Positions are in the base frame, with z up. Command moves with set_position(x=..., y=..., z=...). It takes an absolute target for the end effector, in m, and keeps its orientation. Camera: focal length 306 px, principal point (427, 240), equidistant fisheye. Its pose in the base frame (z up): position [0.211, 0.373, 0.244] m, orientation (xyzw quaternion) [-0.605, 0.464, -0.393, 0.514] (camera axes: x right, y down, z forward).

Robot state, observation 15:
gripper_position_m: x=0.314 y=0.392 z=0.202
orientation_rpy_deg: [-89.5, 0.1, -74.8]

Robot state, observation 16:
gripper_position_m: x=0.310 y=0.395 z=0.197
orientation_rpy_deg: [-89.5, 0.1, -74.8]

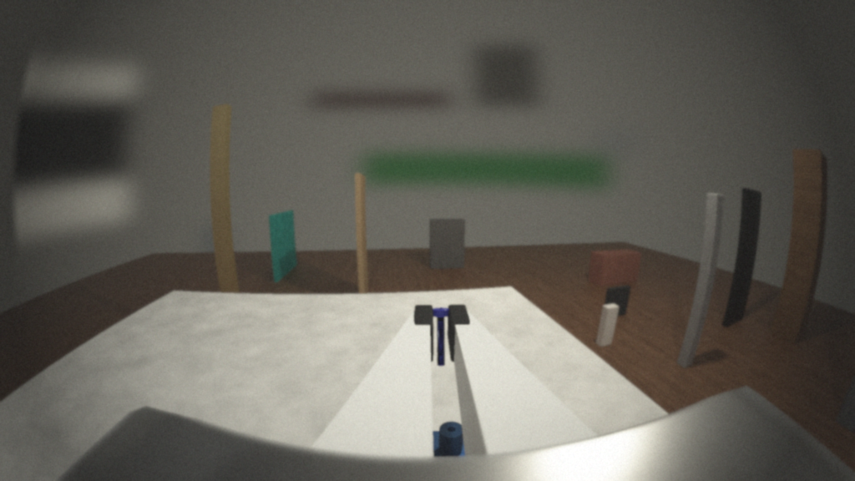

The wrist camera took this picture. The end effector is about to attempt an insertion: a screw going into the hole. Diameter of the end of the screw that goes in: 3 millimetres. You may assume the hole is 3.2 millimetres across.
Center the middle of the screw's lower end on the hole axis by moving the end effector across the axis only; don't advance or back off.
set_position(x=0.310, y=0.390, z=0.197)

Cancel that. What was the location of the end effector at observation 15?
x=0.314 y=0.392 z=0.202

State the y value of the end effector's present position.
0.395 m

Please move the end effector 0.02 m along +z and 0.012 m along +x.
set_position(x=0.322, y=0.395, z=0.217)

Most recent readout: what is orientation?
[-89.5, 0.1, -74.8]
